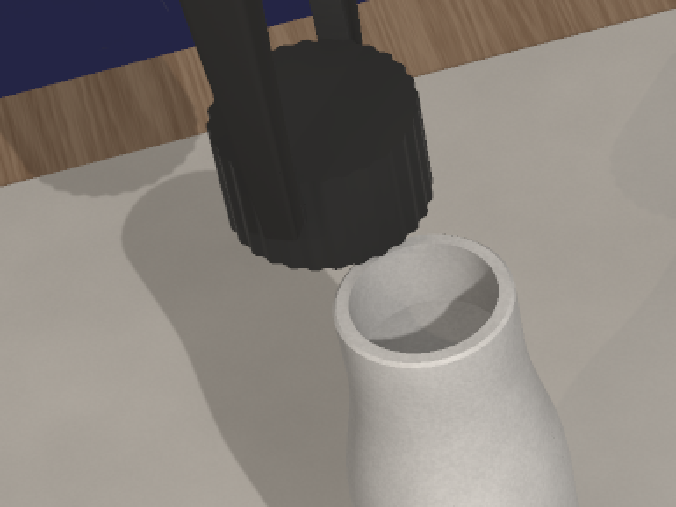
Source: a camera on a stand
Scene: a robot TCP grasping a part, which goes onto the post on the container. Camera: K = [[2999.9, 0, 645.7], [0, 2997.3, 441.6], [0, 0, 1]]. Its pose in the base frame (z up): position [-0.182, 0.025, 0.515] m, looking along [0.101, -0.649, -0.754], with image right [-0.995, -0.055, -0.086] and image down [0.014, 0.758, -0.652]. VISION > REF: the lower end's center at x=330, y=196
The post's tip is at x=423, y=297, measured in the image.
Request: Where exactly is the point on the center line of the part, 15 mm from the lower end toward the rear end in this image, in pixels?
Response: x=318, y=138

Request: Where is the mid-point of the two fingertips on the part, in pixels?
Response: x=316, y=143

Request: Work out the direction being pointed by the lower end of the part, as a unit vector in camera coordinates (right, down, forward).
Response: [0.06, 0.66, 0.75]

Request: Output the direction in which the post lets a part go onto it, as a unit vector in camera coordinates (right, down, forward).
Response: [0.09, 0.65, 0.75]

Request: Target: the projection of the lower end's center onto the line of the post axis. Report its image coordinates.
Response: x=418, y=274

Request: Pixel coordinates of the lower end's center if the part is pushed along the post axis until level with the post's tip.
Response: x=335, y=220

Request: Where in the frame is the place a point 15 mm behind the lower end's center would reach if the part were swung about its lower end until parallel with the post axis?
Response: x=316, y=139

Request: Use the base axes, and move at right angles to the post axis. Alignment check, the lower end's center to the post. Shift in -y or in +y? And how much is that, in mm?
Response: +y, 21 mm

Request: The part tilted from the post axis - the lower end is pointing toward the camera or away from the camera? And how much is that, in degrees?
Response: 0 deg

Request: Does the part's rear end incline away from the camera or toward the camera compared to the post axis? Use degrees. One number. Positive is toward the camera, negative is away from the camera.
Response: 0

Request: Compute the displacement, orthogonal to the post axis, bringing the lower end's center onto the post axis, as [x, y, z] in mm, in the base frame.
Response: [-19.2, 20.8, 0.0]

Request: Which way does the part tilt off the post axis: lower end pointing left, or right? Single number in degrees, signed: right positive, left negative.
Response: -1

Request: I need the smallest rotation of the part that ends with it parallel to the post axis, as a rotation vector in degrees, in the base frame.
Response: [0, 1, 0]

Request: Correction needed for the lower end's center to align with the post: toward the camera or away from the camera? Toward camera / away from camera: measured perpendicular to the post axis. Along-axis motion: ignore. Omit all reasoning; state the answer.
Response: Toward

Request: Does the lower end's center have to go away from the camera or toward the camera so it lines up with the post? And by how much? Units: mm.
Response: Toward, 25 mm
